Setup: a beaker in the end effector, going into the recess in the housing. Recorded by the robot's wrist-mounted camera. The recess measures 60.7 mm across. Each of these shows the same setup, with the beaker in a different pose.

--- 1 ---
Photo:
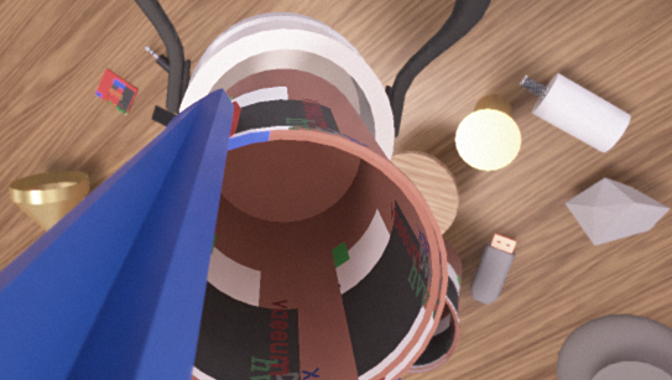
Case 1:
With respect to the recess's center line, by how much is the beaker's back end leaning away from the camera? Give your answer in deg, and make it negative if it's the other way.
1
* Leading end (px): (283, 148)

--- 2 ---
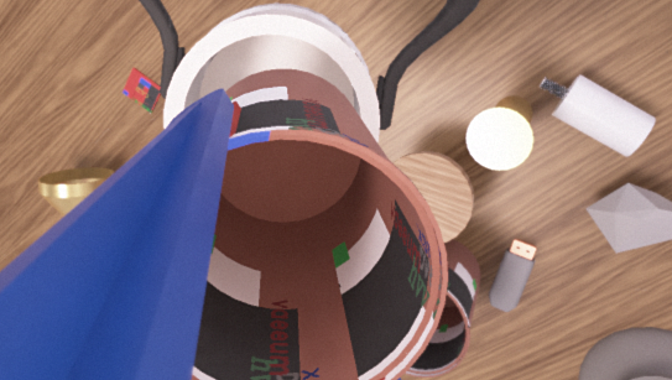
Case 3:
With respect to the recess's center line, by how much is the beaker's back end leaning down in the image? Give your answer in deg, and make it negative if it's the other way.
2
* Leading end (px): (283, 148)

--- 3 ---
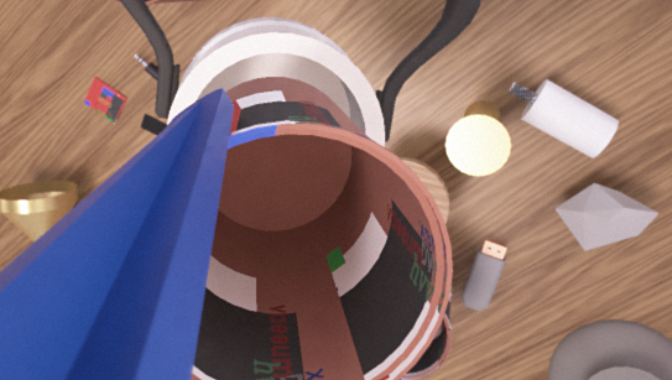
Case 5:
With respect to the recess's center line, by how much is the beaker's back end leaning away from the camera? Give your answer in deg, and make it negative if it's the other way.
0
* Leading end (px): (274, 156)

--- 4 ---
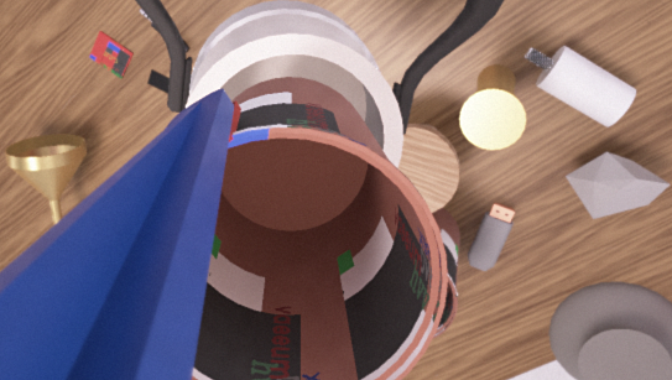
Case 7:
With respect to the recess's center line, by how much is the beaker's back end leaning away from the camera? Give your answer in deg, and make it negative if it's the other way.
-7
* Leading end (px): (290, 157)

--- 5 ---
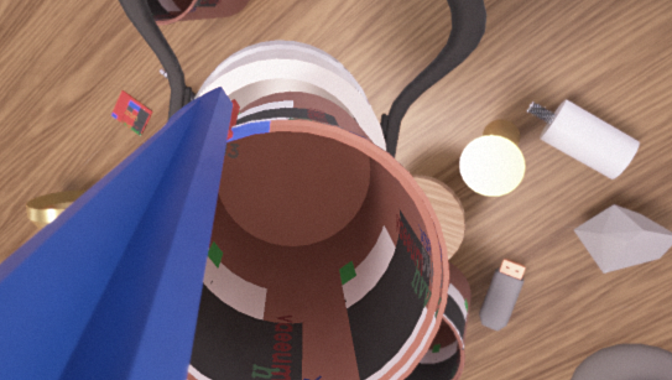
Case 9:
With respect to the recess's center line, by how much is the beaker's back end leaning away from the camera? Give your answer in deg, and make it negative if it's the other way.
-3
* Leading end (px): (292, 171)

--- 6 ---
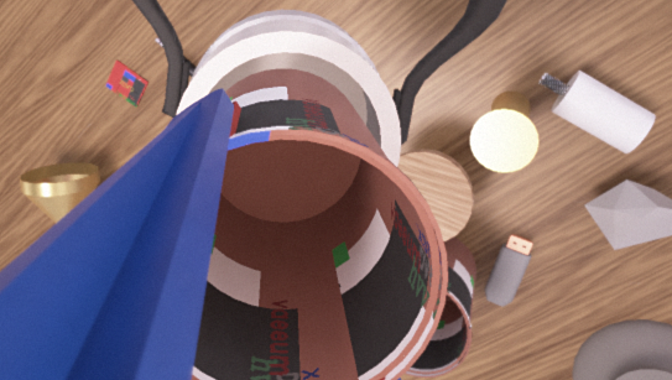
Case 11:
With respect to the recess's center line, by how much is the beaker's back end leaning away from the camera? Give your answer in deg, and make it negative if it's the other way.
0
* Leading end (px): (283, 148)

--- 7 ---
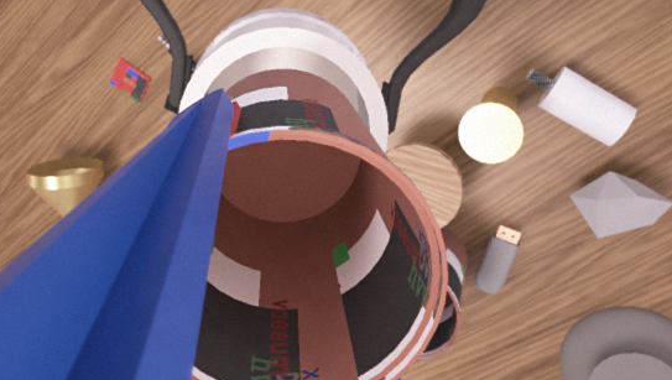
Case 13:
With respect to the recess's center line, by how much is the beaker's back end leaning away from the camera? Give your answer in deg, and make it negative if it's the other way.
0
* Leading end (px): (283, 148)
